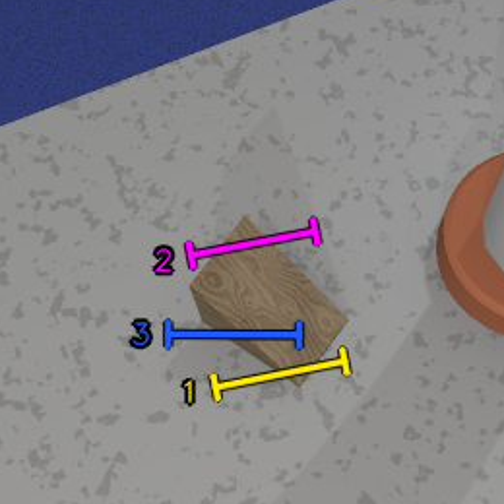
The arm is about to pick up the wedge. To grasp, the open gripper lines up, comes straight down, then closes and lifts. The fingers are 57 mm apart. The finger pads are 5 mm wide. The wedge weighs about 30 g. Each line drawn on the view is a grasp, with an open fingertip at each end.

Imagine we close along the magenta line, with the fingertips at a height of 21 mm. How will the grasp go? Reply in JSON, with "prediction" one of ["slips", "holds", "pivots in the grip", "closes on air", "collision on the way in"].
{"prediction": "slips"}
